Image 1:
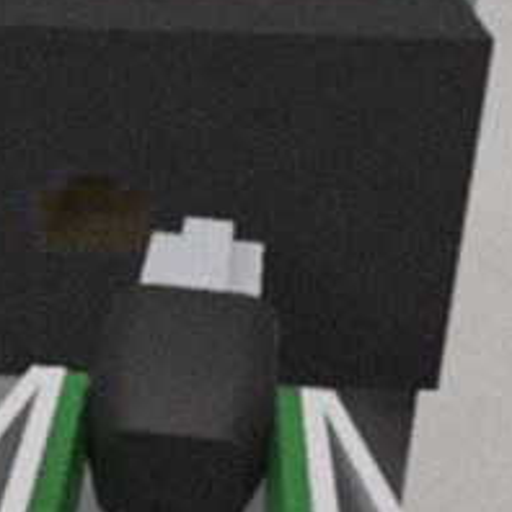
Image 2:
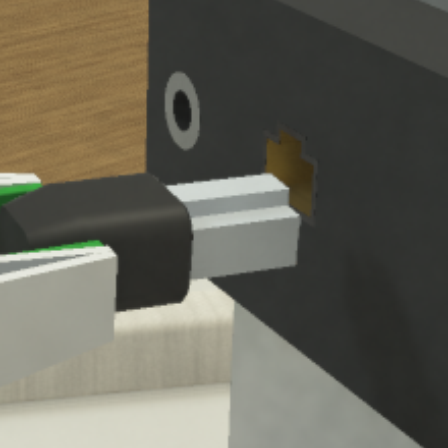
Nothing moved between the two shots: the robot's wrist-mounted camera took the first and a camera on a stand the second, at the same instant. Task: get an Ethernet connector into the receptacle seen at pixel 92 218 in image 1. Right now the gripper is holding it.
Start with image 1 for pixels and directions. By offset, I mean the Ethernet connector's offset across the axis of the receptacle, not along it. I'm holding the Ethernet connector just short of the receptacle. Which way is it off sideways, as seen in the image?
Right.
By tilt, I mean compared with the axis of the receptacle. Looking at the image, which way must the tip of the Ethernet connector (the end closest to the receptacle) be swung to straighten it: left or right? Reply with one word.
left
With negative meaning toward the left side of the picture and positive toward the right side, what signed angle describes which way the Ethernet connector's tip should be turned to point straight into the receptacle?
-2.7°
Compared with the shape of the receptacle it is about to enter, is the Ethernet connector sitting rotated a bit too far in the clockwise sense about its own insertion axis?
Yes
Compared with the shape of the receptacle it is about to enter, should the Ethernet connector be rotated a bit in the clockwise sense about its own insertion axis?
No
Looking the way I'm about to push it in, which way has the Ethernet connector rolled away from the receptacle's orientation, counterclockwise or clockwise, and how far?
Clockwise, 3.6°.
